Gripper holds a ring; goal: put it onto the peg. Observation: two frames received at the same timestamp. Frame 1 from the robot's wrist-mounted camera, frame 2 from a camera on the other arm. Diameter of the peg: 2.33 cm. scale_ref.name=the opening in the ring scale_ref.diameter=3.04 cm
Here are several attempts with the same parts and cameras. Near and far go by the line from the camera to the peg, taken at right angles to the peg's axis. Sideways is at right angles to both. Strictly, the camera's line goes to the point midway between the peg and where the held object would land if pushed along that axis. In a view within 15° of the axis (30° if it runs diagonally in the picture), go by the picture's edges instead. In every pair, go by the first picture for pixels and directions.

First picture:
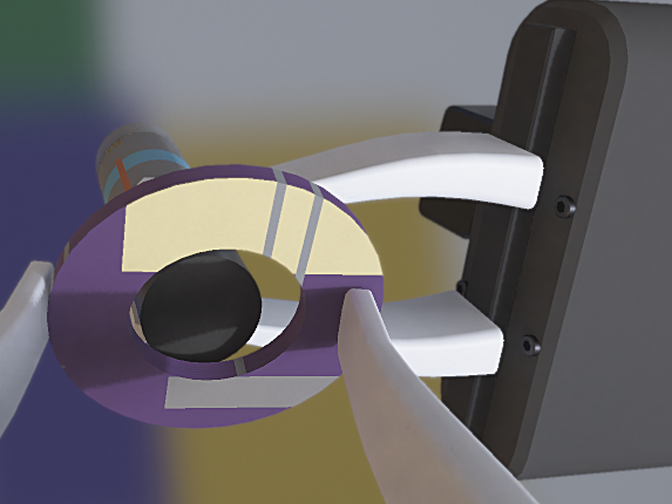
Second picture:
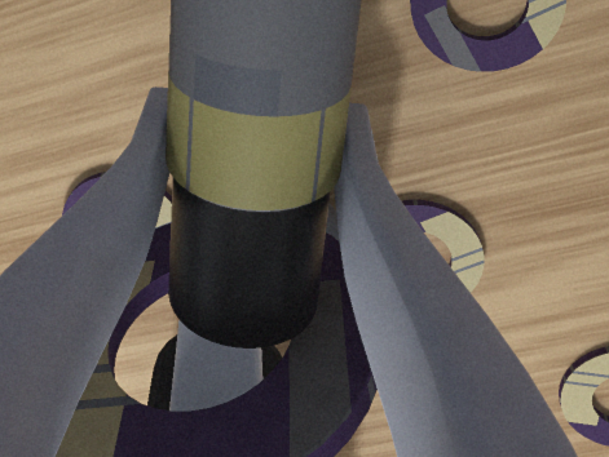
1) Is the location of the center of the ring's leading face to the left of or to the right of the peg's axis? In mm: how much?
Right, 2.9 mm
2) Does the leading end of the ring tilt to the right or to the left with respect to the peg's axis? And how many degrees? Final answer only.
Right, 10°
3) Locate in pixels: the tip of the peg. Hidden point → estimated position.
(202, 312)
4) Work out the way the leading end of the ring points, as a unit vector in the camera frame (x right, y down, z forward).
[-0.10, -0.54, 0.83]

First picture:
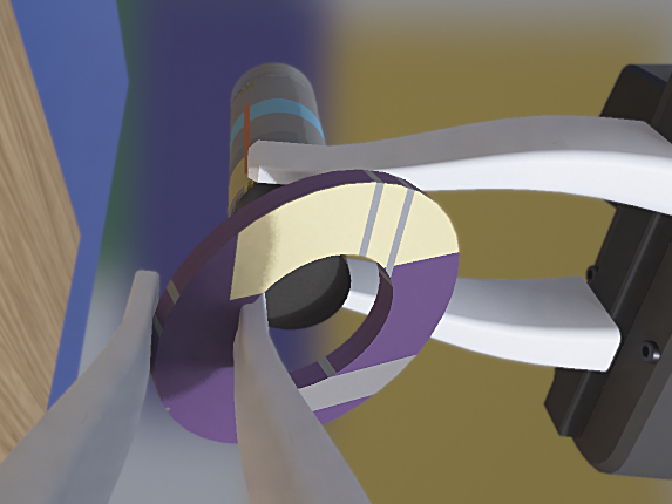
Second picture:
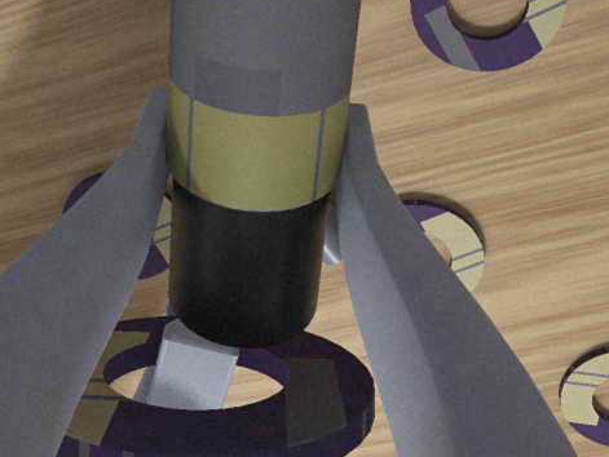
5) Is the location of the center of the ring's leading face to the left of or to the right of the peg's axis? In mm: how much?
Right, 1.7 mm
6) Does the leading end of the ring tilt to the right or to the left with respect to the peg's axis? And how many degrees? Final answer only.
Left, 23°
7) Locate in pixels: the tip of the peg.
(291, 284)
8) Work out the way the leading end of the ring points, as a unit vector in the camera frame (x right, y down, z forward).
[-0.35, -0.52, 0.78]
